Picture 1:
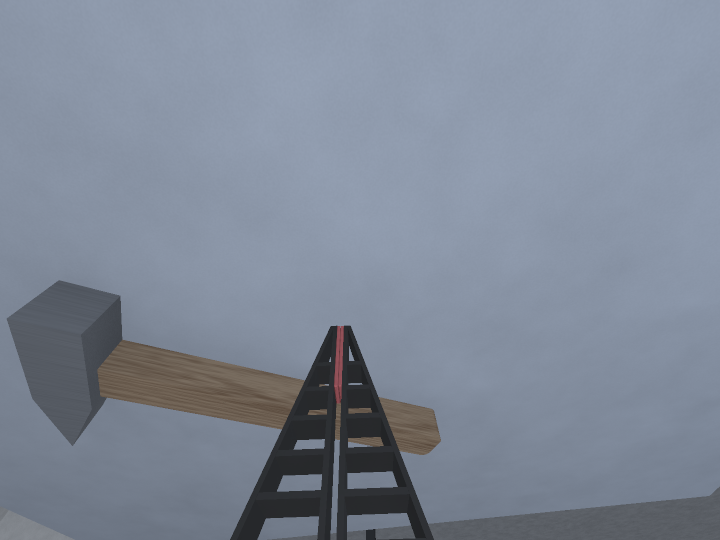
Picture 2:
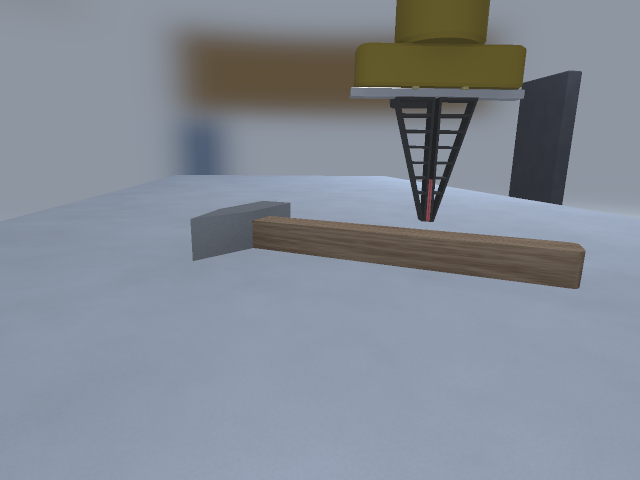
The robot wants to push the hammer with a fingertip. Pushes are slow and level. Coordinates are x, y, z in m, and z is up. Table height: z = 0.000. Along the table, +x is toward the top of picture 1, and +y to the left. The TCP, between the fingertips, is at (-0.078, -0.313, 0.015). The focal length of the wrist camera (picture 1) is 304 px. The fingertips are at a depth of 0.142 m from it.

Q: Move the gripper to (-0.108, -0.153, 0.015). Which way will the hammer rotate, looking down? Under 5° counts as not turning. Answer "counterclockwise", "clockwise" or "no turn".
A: counterclockwise

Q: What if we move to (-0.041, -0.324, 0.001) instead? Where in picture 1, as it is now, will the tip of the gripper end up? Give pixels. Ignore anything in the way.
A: (363, 249)

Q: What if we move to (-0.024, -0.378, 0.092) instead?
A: (719, 439)
